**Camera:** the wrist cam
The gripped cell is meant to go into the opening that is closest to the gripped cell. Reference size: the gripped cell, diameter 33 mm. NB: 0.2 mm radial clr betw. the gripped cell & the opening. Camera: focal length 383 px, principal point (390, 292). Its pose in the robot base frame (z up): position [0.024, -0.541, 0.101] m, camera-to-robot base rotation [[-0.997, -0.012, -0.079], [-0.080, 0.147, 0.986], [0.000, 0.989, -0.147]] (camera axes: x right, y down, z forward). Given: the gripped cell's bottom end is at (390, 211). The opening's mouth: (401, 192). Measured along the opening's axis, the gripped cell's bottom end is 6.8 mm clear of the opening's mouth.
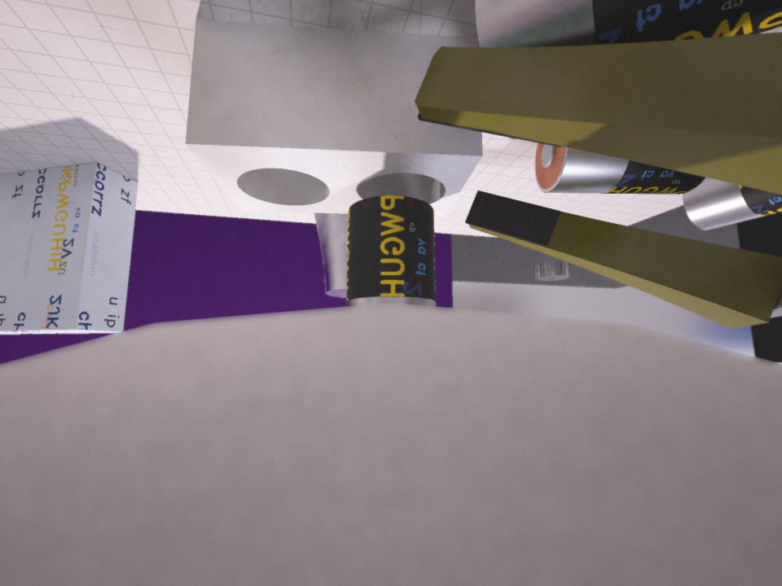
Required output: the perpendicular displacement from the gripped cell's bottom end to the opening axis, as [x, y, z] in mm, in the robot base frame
[-4.0, -2.3, 0.0]
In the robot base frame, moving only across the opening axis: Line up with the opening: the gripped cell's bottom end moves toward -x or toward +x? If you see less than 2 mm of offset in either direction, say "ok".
-x
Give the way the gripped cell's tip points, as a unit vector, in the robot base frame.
[0.00, 0.00, -1.00]
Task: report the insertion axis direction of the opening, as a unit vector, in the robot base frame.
[0.00, 0.00, -1.00]
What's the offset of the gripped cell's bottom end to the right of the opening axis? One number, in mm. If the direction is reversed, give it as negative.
-4.2
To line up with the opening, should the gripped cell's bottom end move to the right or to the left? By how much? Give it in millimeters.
right, 4.2 mm
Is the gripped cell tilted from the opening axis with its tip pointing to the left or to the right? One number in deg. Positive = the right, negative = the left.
0
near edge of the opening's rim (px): (402, 173)
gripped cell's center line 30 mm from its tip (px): (390, 288)
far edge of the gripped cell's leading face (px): (391, 225)
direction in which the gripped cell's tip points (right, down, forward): [0.00, -0.99, 0.15]
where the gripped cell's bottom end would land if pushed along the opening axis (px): (390, 194)
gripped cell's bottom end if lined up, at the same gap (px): (401, 209)
